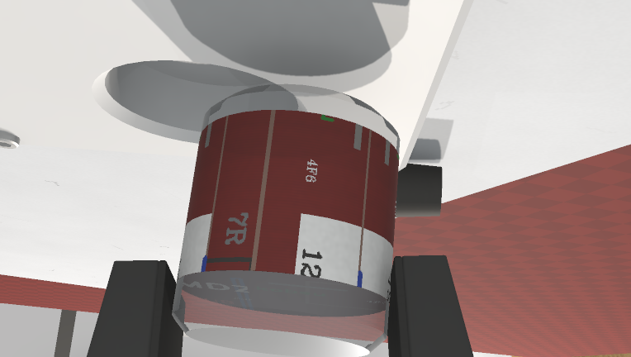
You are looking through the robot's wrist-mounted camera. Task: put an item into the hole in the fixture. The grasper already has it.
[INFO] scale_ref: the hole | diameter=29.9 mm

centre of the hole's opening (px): [202, 109]
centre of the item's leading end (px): [303, 123]
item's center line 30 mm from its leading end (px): [278, 344]
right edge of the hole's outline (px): [296, 119]
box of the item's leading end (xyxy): [220, 84, 385, 155]
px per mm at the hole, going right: 6.5
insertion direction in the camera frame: [0.07, -0.96, 0.28]
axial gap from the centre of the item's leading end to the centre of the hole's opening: 6.2 mm
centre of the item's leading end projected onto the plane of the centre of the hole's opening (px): [306, 82]
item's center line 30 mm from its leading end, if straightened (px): [284, 345]
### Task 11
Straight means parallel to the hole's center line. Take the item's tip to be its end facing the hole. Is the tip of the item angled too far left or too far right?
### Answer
Too far right
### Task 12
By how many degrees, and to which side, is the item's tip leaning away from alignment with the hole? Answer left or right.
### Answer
2 degrees, right
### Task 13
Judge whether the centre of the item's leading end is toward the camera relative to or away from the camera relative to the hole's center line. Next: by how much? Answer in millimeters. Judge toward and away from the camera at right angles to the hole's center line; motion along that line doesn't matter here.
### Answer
toward, 14.4 mm
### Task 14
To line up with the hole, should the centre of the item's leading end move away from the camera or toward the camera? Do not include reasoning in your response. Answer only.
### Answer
away
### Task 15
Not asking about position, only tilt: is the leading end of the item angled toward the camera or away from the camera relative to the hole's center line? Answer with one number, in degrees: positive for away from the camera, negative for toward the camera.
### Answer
+3
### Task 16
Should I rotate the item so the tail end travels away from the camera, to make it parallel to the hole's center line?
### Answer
yes
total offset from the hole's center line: 20.6 mm
